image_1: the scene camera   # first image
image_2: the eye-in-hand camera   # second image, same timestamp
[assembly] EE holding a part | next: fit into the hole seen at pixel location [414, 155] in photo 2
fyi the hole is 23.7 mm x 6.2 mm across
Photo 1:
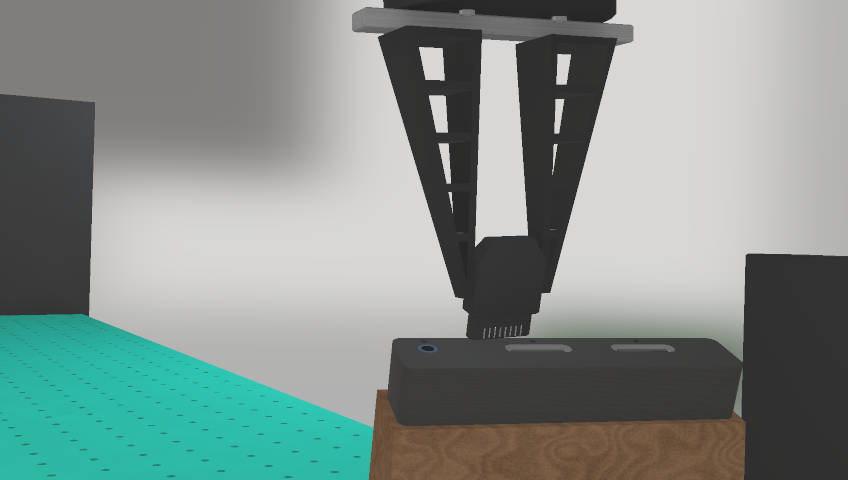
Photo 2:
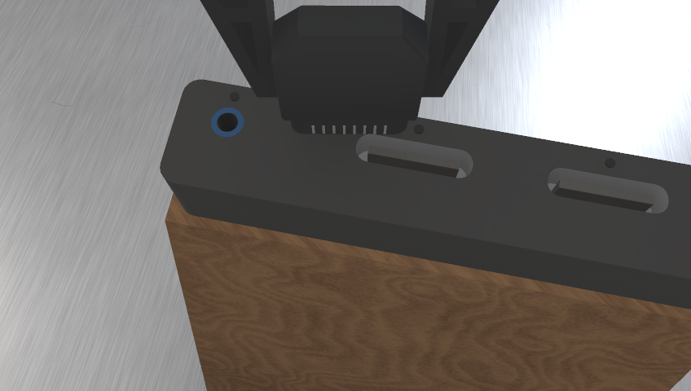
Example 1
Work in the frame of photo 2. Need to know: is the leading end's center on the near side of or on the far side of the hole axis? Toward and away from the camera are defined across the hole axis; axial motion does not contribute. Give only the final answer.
Far side

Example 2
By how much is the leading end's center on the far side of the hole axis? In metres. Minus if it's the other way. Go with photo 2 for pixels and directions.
0.0045

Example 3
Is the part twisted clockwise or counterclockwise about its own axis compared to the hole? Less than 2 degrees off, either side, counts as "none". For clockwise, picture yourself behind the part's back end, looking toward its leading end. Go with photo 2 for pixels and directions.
Counterclockwise

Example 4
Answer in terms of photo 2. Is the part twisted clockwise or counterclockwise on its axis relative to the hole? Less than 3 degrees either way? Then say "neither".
Counterclockwise

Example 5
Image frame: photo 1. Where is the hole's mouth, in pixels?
(538, 348)

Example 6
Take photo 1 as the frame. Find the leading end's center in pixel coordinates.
(497, 334)

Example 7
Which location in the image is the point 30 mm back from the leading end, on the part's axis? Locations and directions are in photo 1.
(508, 250)

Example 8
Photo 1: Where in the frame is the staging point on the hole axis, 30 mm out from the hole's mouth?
(550, 264)

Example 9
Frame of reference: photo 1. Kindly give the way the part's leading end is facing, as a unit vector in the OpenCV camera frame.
[-0.10, 0.96, 0.27]

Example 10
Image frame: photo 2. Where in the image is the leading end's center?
(349, 121)

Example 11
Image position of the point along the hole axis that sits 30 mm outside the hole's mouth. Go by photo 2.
(429, 81)

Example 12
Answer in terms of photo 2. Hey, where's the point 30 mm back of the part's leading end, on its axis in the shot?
(350, 35)

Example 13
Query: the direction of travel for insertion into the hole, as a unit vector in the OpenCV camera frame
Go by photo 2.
[0.00, 0.35, 0.94]

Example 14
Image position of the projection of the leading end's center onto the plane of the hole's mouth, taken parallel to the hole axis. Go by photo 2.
(349, 129)

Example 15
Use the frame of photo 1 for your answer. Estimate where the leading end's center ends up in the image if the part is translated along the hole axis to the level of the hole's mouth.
(496, 344)

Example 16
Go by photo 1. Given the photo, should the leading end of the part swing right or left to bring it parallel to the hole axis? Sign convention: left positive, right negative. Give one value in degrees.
0
